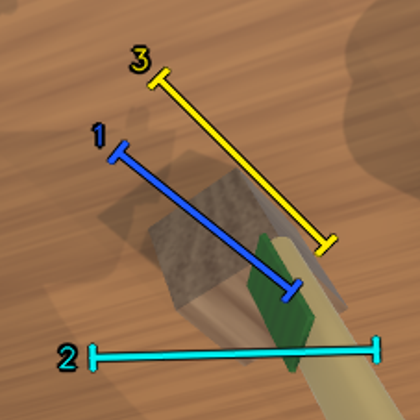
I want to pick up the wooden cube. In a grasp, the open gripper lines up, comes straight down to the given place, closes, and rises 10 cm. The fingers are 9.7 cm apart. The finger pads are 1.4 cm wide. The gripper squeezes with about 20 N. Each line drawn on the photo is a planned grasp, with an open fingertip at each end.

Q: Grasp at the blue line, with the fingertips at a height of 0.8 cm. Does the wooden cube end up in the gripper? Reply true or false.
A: true
